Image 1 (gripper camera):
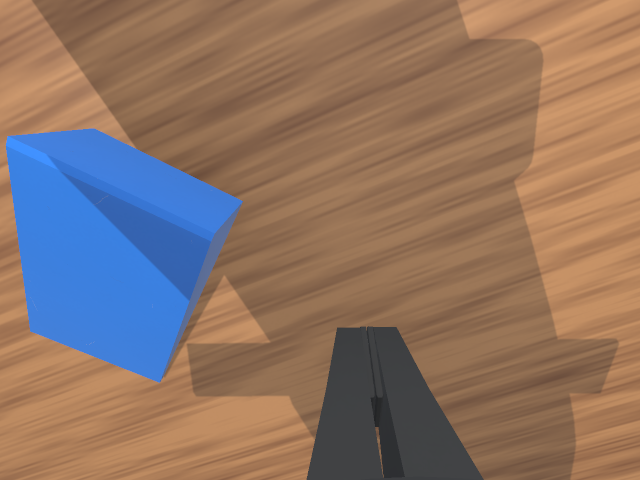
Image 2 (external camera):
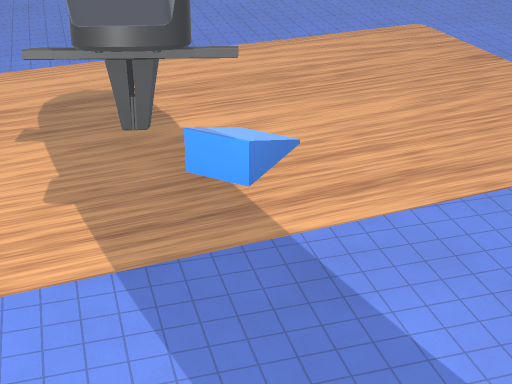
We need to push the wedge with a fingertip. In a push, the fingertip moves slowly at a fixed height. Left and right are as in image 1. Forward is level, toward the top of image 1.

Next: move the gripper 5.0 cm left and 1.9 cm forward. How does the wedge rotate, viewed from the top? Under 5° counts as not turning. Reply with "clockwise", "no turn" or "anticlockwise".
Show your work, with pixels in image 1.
The push goes from [365, 341] to [178, 277].
In image 1, it goes mostly left.
The center of mass is at [125, 254]. Projected to the push's height, it's at [121, 258].
The push's line passes through the center of mass.
Pushing left, through the center of mass, slides it with almost no turn.
Answer: no turn

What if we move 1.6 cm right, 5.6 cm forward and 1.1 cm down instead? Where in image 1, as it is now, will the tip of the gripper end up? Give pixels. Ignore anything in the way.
[431, 132]
